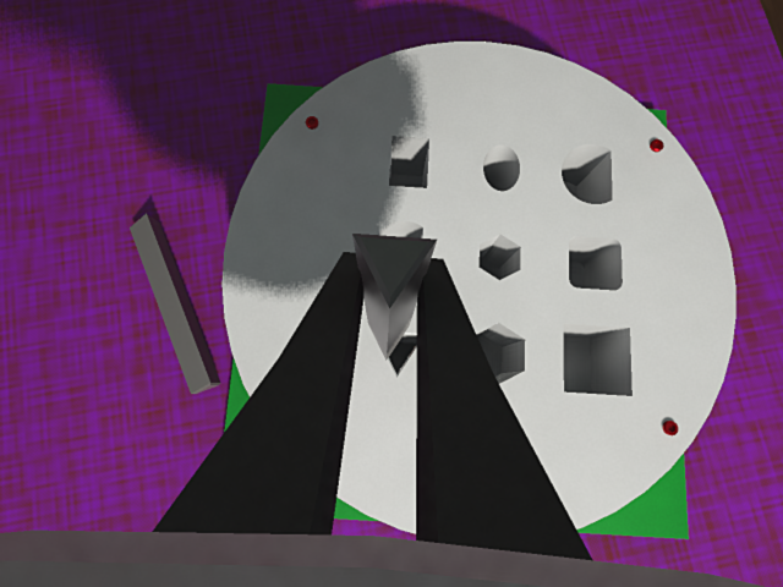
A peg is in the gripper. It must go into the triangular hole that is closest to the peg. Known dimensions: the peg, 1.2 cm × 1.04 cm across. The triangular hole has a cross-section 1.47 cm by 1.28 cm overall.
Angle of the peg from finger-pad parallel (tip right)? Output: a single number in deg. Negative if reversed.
0
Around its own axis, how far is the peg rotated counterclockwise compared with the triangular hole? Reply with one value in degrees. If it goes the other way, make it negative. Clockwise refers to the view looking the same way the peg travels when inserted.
0
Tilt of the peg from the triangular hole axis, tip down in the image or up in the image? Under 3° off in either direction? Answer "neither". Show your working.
Tip at (387, 337)
50 mm back along its center line: (390, 299)
If it were straight, that would be at (389, 310)
The difference has a component of 10.5 px up in the image
At about 5.22 px/mm, that's 10.5 / 5.22 = 2.0 mm
Its tail end leans asin(2.0 / 50) = 2° that way, so its tip points down in the image
=> neither
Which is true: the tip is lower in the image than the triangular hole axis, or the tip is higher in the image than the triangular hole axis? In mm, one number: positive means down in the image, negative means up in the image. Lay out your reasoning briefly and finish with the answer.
Tip at (387, 337), triangular hole at (398, 347)
Gap along the axis ≈ 11.4 mm
Pushed straight in, it lands at (387, 340)
Its miss has a component of 6.4 px up in the image
Scale that way ≈ 3.2 px/mm
Offset = 6.4 / 3.2 = 2.0 mm
=> -2.0
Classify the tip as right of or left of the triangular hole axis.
left
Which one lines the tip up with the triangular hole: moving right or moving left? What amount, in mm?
3.5 mm right
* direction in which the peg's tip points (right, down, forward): [-0.02, 0.23, 0.97]
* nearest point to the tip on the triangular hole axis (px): (399, 344)
